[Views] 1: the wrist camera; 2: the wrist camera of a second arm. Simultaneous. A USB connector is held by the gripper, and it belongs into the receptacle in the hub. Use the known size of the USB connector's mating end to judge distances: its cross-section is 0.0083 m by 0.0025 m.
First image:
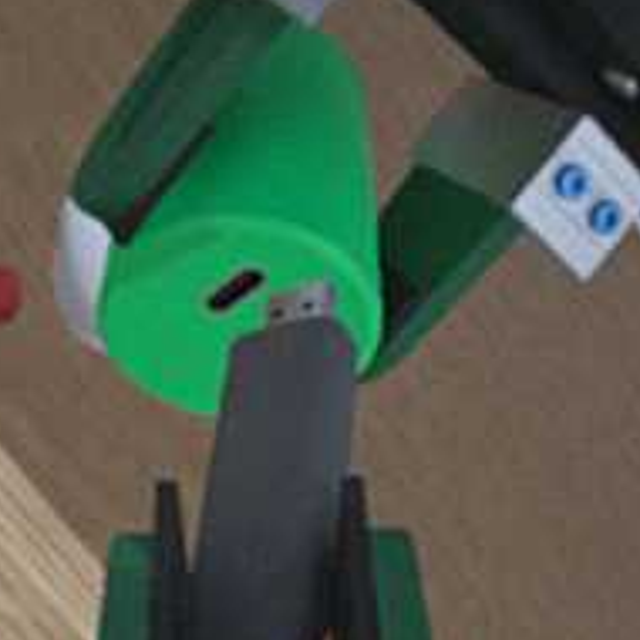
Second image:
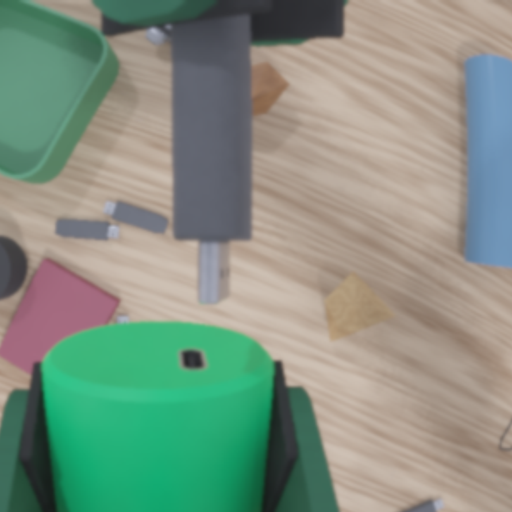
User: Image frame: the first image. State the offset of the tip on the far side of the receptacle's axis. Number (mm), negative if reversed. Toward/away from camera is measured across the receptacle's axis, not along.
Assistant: -11

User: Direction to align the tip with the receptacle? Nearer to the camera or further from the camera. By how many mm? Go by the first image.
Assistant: further, 11 mm

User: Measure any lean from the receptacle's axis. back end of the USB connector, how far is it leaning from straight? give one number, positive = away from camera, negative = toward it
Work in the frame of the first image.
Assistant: +5°

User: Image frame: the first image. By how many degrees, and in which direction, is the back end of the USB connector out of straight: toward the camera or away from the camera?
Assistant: 5°, away from the camera

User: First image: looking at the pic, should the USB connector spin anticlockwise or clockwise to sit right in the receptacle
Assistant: anticlockwise

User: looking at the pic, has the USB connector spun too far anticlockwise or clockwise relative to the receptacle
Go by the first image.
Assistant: clockwise

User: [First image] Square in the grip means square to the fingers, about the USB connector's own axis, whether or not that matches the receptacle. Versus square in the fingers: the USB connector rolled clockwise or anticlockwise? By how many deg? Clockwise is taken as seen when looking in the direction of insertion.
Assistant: anticlockwise, 28°

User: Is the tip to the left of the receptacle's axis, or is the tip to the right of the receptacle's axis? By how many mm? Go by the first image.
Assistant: right, 7 mm

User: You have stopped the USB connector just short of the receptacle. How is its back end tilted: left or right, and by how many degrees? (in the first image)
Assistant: Left, 4°

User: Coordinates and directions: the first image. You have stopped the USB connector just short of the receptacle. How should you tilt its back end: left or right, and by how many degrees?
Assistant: Right, 4°
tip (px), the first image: [301, 294]
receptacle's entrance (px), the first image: [234, 290]
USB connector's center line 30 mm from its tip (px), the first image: [268, 543]
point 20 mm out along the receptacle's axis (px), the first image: [225, 417]
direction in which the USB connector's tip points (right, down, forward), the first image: [0.11, -0.88, 0.46]
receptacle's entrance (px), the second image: [192, 359]
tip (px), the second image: [214, 301]
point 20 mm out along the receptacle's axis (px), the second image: [193, 220]
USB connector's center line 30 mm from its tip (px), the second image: [213, 50]
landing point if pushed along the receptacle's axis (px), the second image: [211, 393]
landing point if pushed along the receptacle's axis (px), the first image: [302, 224]
